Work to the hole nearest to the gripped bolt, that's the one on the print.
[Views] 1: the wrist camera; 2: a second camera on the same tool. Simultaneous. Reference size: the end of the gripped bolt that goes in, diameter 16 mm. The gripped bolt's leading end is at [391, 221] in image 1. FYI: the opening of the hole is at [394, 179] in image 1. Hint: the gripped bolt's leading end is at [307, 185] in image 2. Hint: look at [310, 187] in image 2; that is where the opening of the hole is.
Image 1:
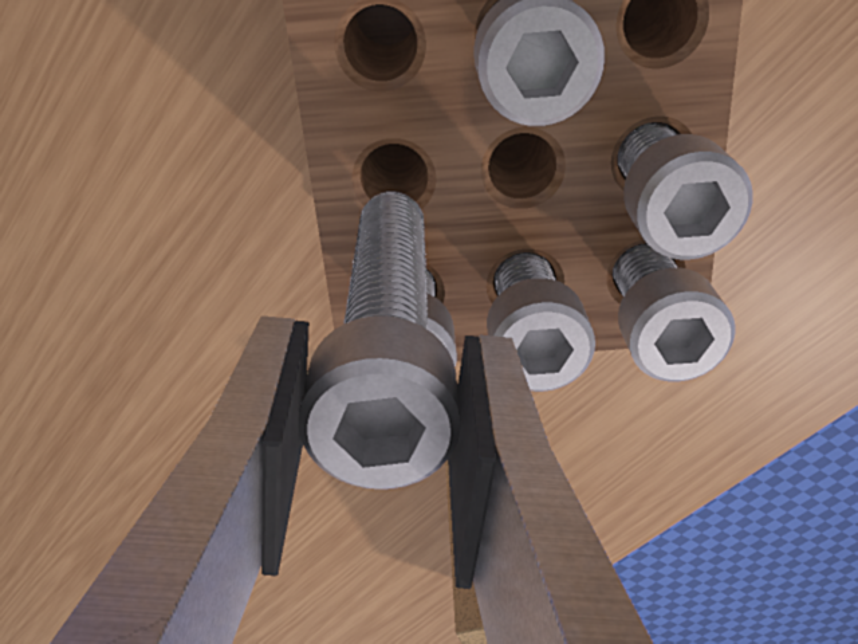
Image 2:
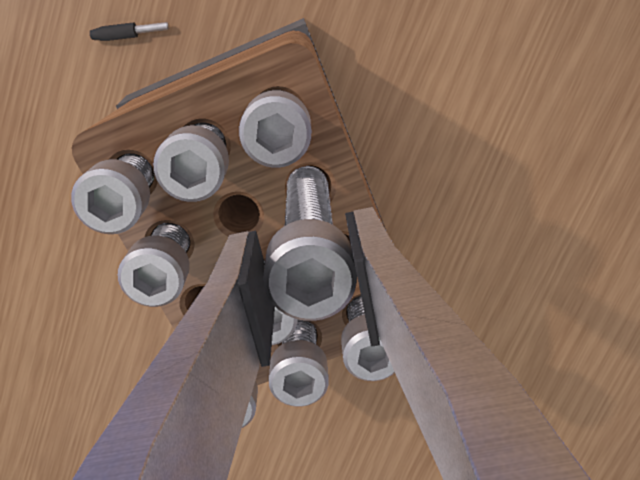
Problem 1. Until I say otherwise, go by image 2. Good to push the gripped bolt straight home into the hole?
No. Move the gripped bolt 1 mm to the right and 6 mm away from the viewer. Then slide it straight in.
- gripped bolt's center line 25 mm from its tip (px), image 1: [389, 265]
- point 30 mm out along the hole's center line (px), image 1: [391, 225]
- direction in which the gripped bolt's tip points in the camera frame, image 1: [-0.01, -0.49, 0.87]
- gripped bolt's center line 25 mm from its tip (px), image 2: [308, 206]
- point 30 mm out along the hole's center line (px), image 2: [311, 212]
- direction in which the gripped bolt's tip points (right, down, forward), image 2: [-0.02, -0.39, 0.92]
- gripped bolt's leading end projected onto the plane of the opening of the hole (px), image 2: [307, 174]
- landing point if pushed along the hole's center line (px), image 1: [393, 200]
